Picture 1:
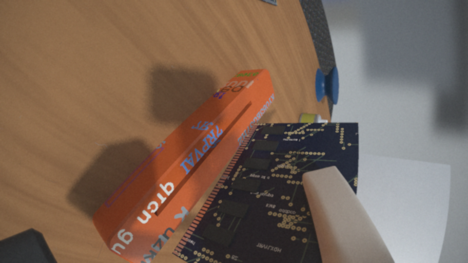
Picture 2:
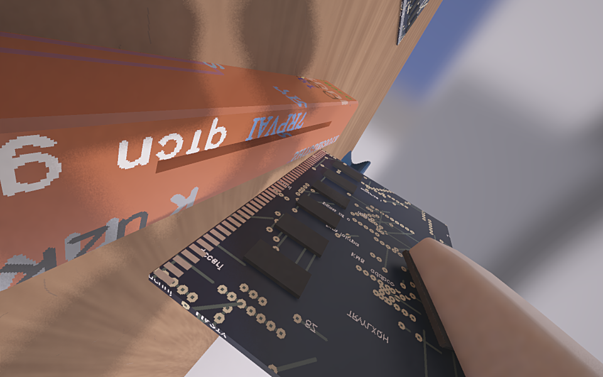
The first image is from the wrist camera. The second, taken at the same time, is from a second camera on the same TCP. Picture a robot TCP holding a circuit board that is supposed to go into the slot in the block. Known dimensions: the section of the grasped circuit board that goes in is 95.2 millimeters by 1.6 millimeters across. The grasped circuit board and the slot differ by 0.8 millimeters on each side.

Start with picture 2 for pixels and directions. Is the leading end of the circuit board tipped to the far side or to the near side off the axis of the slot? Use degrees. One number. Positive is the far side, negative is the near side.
-3
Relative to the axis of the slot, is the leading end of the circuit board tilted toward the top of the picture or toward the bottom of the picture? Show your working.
Leading end at (276,182)
30 mm back along its center line: (353,232)
If it were straight, that would be at (348,240)
The difference has a component of 8.6 px toward the top of the picture
At about 3.18 px/mm, that's 8.6 / 3.18 = 2.7 mm
Its back end leans asin(2.7 / 30) = 5° that way, so its leading end points toward the bottom of the picture
=> Down
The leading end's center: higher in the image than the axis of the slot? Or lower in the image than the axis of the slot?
Lower
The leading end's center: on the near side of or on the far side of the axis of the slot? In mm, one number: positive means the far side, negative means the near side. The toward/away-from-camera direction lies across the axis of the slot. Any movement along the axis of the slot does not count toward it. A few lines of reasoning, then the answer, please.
Picture 2: leading end at (276,182), slot at (283,135)
Picture 1: leading end at (221,178), slot at (212,148)
Let g be the gap along the axis, d the offset away from picture 2's camera, and s the offset downward in picture 2
s ≈ 14.2 mm
In picture 2 it looks 7.0 mm out along the axis: 0.93 g + 0.37 d - 0.03 s = 7.0
In picture 1 it looks 15.0 mm across the axis (down is positive): -0.38 d + 0.92 s = 15.0
Solving: g = 10.0 mm, d = -5.1 mm
=> -5.1
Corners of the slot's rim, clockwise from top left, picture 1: (250,101), (251,104), (158,215), (155,211)
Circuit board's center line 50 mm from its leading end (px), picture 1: (314,191)
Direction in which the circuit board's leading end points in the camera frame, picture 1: [-0.83, 0.00, 0.55]
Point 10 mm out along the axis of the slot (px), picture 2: (304,151)
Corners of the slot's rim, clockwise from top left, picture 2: (162,160), (331,121), (328,126), (159,172)
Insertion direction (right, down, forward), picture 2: [-0.77, -0.61, 0.19]
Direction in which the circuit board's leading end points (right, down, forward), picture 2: [-0.83, -0.54, 0.14]
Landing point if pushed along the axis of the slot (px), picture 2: (254,164)
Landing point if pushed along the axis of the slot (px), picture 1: (208,173)
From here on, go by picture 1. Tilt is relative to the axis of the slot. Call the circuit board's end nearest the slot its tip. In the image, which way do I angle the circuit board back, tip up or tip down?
Tip up
